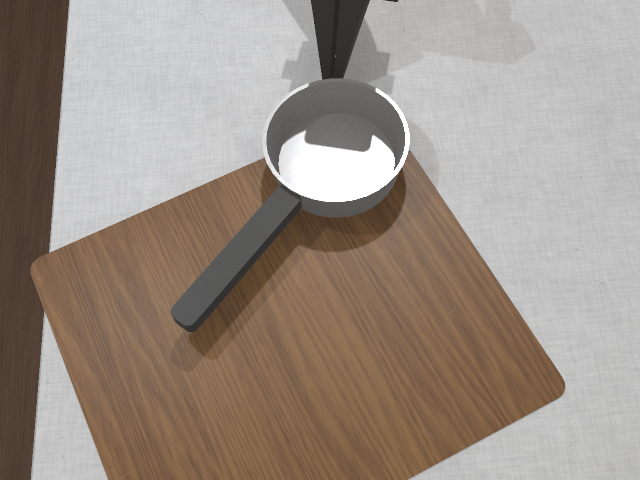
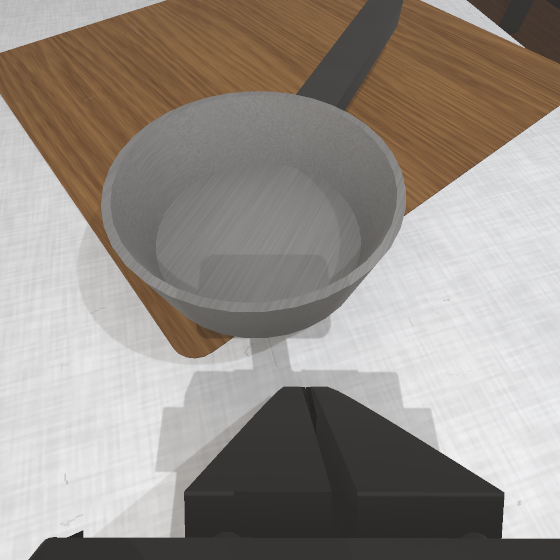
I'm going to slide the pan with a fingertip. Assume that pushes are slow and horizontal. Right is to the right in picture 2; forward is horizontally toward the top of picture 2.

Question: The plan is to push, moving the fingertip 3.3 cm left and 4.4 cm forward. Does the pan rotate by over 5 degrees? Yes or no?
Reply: Yes

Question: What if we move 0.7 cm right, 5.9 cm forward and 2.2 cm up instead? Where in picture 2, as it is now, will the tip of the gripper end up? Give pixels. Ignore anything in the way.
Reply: [320, 242]

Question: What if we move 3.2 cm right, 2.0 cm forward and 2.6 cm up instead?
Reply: [402, 326]

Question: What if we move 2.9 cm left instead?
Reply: [226, 402]

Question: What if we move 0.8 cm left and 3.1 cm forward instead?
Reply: [284, 327]
